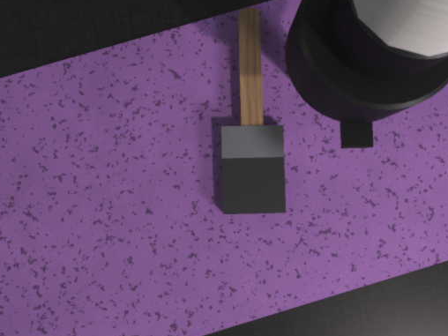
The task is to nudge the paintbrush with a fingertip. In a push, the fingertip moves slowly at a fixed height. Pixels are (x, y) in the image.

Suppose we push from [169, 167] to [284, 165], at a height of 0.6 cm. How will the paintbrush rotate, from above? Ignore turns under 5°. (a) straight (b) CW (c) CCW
c
